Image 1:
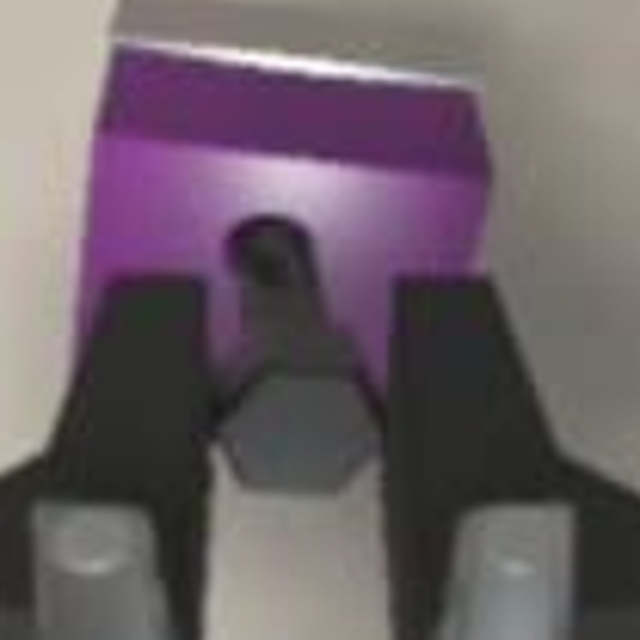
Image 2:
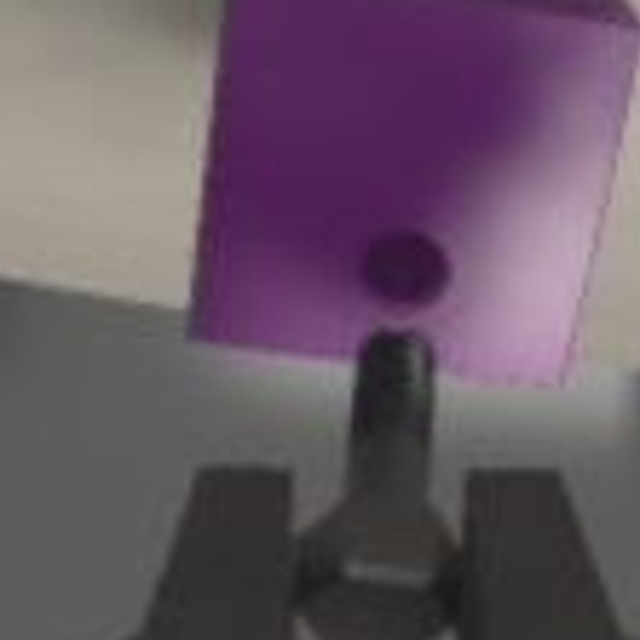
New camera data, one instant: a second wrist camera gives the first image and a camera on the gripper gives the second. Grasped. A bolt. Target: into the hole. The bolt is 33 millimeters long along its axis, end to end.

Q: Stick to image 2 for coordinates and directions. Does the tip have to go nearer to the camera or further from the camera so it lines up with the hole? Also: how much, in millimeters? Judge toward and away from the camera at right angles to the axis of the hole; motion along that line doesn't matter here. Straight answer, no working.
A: 4.9 mm nearer
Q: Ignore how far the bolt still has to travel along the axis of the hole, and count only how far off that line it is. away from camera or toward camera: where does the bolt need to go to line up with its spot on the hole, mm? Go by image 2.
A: toward camera, 4.9 mm
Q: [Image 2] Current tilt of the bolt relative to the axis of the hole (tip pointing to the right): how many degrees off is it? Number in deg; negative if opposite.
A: 4
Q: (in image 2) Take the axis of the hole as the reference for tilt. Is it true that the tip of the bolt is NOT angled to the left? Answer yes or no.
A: yes
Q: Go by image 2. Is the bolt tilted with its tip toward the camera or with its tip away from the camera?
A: It's tilted 11° with its tip toward the camera.
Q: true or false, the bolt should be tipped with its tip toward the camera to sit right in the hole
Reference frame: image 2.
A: false
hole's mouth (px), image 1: [268, 250]
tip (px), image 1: [275, 259]
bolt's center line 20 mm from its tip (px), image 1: [289, 357]
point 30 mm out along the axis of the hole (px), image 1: [264, 448]
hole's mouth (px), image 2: [403, 273]
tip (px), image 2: [396, 354]
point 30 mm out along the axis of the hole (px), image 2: [411, 437]
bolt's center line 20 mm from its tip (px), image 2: [385, 504]
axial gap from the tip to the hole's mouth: 8.3 mm
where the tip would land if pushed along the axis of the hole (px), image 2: [395, 314]
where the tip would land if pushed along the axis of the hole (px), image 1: [275, 212]
